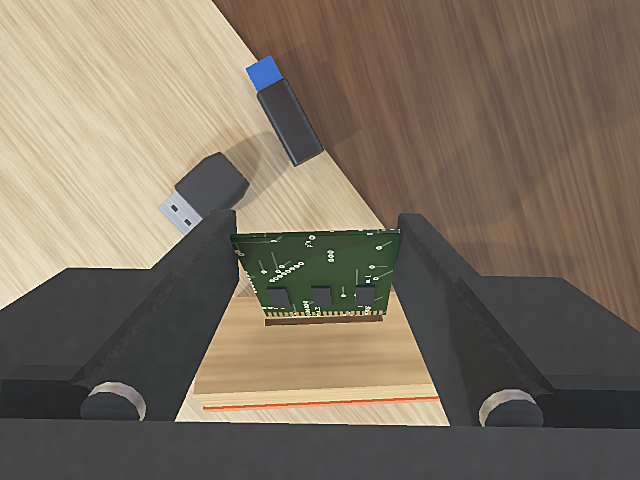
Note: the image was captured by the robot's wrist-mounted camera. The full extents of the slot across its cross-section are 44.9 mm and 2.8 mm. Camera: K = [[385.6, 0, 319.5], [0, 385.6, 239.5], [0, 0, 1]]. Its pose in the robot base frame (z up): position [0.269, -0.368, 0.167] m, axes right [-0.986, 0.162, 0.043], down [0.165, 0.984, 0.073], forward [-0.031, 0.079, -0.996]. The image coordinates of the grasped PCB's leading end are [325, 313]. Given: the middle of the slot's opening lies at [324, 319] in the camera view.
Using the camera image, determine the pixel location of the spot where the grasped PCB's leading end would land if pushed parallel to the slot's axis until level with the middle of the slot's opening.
[325, 320]

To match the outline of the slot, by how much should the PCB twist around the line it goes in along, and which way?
Anticlockwise, 3°.

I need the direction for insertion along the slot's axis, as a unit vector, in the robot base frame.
[0.08, 0.60, -0.79]

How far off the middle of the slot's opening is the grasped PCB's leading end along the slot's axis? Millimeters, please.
6 mm

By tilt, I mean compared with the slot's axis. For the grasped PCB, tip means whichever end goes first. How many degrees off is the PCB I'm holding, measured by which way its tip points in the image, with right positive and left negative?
5°

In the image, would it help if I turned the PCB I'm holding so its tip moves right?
No

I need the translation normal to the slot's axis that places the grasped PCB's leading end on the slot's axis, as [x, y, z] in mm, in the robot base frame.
[0.4, -0.1, -0.1]

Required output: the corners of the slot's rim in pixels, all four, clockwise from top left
[264, 318], [382, 314], [383, 321], [264, 325]
